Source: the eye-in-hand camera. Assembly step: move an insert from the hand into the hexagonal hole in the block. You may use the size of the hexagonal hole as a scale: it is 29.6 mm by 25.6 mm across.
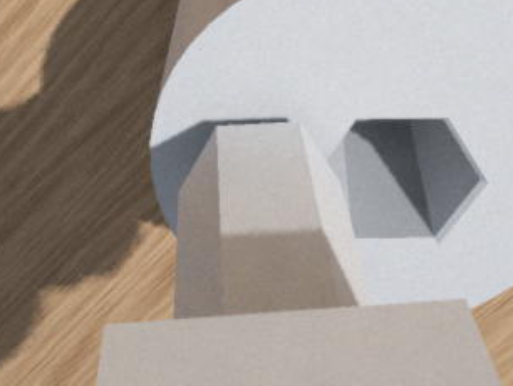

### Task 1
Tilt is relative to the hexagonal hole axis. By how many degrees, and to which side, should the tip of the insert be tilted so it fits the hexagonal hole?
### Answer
5° to the right
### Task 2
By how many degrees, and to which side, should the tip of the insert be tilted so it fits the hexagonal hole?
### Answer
5° to the right
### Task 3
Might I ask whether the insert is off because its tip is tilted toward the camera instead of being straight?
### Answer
No
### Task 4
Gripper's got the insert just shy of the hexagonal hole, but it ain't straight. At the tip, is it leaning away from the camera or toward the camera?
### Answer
Away
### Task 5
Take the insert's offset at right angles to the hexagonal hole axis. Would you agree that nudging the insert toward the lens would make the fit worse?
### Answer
Yes
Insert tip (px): x=259, y=186
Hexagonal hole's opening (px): x=397, y=184
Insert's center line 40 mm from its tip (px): x=278, y=351
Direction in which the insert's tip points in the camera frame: [-0.10, -0.32, 0.94]
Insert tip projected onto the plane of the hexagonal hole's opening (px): x=260, y=166
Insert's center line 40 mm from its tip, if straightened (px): x=253, y=381
